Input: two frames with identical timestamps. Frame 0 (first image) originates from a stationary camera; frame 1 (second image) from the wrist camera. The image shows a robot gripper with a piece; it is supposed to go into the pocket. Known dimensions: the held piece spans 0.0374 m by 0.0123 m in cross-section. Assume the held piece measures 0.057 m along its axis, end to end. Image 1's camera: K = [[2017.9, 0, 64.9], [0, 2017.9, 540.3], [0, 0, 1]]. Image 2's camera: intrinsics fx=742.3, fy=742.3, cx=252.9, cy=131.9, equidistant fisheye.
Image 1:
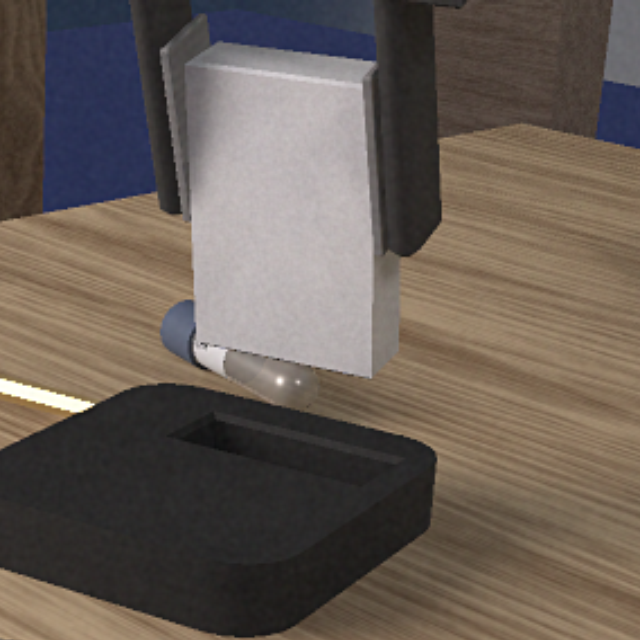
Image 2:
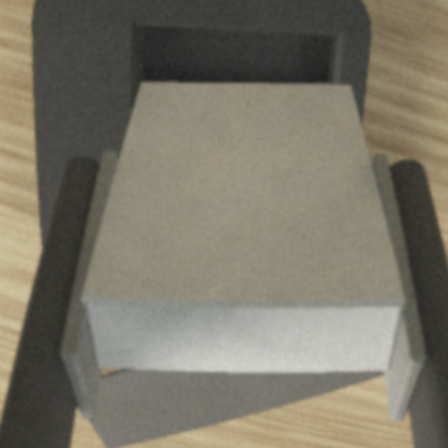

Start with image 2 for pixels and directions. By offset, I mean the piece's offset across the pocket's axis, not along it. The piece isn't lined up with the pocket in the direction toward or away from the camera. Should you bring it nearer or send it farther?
Nearer
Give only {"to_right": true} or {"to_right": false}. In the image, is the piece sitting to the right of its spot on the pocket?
{"to_right": true}
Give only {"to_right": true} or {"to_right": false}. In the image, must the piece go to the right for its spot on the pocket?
{"to_right": false}
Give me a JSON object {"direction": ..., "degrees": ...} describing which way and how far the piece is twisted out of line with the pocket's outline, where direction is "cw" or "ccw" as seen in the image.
{"direction": "ccw", "degrees": 3}
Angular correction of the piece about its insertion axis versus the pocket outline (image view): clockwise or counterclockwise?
clockwise
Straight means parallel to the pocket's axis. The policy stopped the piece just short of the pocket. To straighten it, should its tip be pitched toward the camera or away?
Its tip should be pitched away from the camera.
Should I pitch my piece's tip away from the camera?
Yes.
